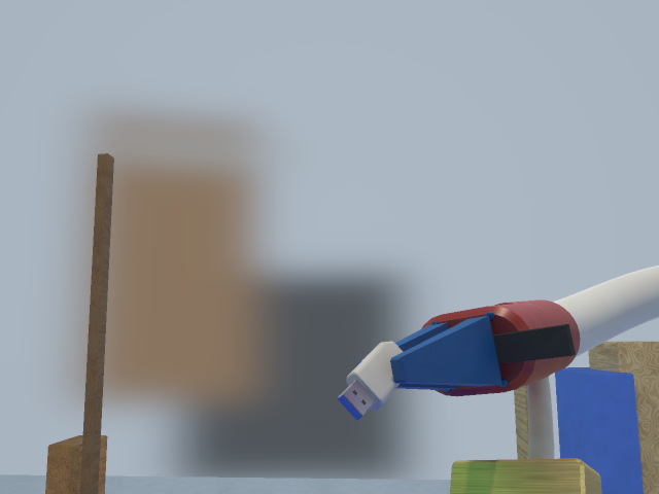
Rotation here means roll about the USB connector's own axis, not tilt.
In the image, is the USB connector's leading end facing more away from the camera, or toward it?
Toward

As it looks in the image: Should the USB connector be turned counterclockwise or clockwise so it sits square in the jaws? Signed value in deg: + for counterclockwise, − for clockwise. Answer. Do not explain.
-26

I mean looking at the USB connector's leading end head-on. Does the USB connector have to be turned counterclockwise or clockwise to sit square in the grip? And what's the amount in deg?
Clockwise, 26°

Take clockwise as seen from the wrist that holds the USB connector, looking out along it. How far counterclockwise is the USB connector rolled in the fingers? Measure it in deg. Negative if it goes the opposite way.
-26

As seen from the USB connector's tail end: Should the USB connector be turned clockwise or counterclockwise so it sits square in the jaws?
Counterclockwise
